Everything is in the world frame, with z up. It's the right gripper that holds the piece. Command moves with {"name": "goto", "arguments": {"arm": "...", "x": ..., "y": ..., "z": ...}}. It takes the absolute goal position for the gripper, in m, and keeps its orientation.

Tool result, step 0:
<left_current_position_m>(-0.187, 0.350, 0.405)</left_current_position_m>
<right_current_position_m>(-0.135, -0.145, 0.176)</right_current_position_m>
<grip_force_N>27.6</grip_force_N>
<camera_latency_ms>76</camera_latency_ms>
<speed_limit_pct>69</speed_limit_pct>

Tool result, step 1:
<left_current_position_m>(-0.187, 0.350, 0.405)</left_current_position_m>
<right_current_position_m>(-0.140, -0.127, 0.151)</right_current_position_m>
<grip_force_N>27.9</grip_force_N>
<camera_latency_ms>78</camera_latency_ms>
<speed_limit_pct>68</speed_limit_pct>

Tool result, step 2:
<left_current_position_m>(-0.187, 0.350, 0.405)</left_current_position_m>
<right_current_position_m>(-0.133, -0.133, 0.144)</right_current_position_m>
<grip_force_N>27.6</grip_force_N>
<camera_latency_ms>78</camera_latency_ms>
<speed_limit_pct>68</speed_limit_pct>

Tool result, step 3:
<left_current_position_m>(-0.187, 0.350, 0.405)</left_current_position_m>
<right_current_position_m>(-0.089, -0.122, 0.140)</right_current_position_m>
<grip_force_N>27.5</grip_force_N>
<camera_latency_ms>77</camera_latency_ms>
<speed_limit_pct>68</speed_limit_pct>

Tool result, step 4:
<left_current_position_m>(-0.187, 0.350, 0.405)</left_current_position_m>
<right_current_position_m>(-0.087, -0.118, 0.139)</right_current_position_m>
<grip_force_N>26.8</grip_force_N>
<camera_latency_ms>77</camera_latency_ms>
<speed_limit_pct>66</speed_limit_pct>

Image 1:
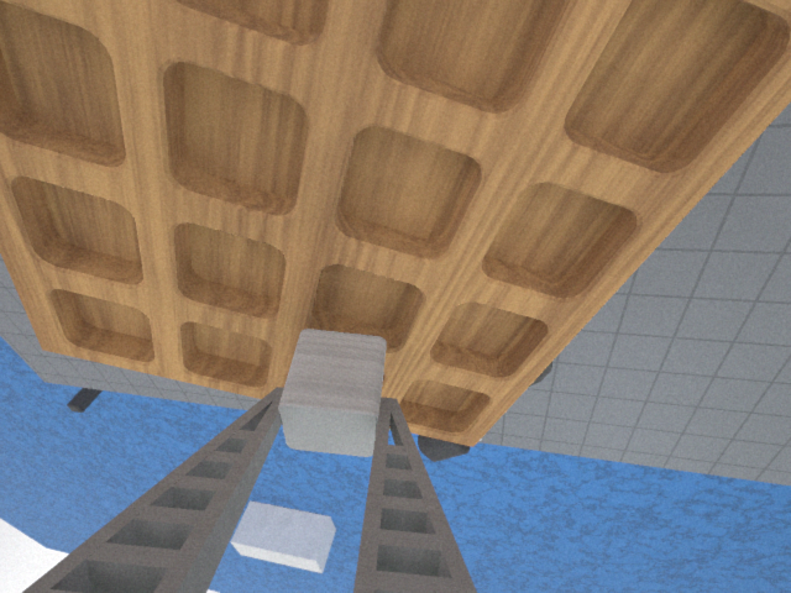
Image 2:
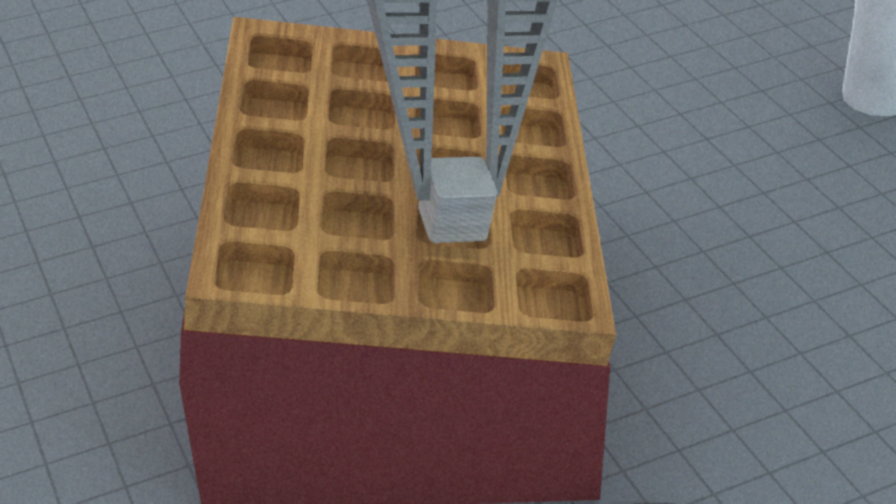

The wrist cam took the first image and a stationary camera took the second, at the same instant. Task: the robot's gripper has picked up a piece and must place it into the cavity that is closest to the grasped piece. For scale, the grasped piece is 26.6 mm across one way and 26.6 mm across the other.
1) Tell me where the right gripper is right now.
(-0.087, -0.118, 0.139)

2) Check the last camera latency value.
77 ms

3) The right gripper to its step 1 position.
{"name": "goto", "arguments": {"arm": "right", "x": -0.140, "y": -0.127, "z": 0.151}}
